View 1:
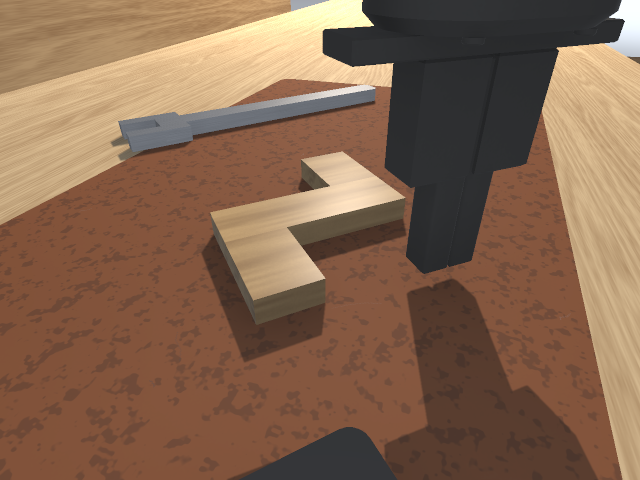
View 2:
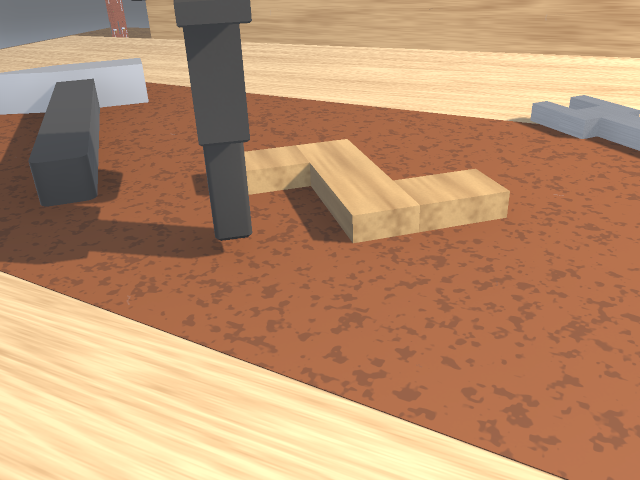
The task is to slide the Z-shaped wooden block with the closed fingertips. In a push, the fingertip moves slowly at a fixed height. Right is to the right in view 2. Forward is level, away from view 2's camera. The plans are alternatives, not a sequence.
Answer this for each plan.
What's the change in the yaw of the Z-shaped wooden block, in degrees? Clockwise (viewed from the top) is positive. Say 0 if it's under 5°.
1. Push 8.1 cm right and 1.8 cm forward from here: -41
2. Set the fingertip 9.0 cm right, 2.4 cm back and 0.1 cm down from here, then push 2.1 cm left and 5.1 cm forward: -10
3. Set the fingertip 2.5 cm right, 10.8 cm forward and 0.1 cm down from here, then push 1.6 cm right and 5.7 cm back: 0
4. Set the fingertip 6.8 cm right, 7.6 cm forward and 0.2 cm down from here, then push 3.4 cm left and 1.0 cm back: -20
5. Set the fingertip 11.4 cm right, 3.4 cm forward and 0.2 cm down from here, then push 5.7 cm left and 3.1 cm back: 33
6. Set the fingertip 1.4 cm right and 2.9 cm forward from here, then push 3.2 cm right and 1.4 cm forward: 0
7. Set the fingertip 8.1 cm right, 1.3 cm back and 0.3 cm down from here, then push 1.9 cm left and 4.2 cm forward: -8
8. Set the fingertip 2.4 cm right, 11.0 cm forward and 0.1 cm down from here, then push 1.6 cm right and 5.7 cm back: 0
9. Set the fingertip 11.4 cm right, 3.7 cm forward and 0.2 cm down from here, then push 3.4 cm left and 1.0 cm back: 9
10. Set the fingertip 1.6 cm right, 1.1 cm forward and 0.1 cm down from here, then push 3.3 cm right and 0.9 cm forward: -15
